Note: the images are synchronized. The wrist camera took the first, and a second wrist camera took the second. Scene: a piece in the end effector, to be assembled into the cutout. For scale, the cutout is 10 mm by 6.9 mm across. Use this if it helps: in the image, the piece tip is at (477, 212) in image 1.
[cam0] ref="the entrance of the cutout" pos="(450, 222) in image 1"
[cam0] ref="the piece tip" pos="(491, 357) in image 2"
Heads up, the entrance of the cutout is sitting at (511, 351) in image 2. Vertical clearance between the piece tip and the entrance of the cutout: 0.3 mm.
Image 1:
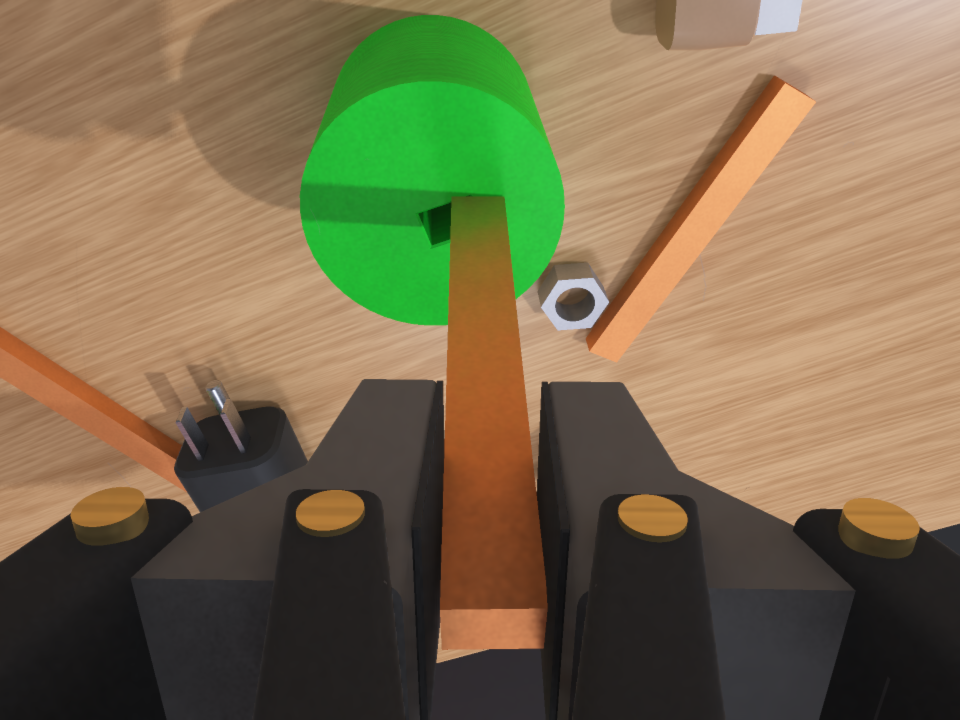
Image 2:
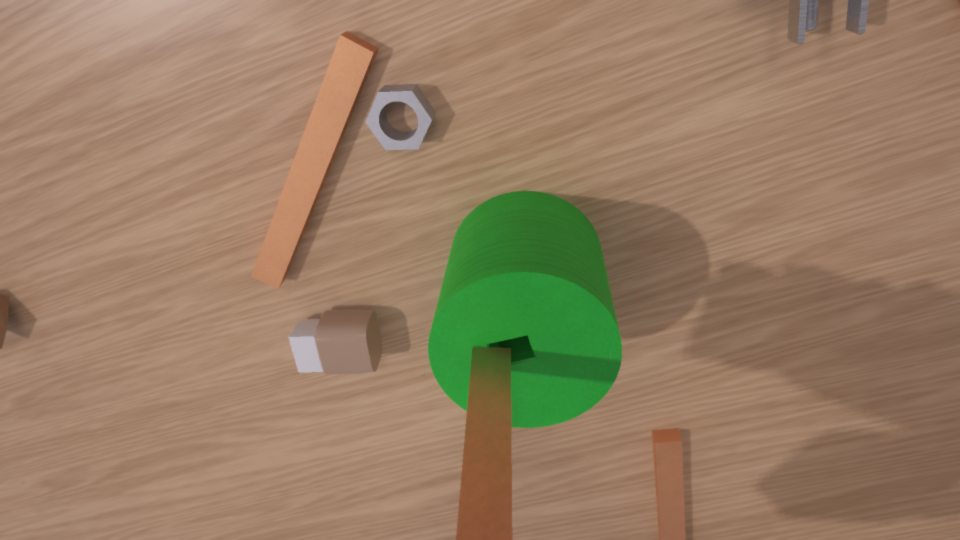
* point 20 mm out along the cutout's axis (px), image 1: (452, 278)
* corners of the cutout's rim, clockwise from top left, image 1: (418, 214), (470, 197), (482, 230), (431, 246)
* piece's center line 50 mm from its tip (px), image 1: (484, 390)
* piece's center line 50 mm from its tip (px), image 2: (484, 528)
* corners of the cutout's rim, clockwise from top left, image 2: (488, 345), (527, 336), (535, 358), (496, 366)
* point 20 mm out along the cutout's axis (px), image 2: (509, 406)
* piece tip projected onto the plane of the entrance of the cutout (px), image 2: (491, 357)
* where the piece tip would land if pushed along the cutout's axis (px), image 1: (477, 212)

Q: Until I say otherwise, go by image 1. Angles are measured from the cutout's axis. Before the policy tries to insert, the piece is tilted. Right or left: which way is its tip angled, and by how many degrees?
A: Right, 2.0 degrees

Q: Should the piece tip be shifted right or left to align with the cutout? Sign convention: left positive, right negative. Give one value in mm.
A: 5.2

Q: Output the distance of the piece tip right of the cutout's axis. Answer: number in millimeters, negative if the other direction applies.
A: 5.2

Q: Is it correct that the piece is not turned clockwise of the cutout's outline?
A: No

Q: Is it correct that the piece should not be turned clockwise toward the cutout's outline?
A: Yes

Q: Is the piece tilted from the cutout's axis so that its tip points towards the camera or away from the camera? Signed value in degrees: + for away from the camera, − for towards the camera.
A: -0.6

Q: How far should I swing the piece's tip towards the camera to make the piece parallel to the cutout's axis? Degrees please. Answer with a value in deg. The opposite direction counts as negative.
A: -0.6

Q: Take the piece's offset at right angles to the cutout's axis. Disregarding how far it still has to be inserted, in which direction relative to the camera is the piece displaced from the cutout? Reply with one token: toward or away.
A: toward

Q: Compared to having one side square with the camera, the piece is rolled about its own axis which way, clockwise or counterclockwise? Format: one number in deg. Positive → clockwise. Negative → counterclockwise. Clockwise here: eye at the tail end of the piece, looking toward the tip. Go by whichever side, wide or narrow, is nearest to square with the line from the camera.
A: 2.3

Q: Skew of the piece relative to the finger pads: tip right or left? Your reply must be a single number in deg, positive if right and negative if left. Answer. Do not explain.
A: -2.3

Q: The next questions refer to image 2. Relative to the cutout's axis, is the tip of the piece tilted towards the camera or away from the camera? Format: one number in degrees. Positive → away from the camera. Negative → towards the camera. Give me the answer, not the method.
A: 0.7
